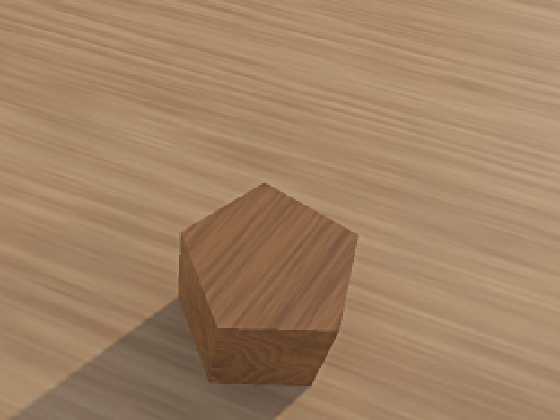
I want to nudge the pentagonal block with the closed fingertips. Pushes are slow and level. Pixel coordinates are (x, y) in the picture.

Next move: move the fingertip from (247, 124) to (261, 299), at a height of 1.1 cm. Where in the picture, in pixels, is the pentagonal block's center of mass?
(262, 291)

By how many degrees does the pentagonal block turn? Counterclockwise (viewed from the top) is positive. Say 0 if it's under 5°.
0
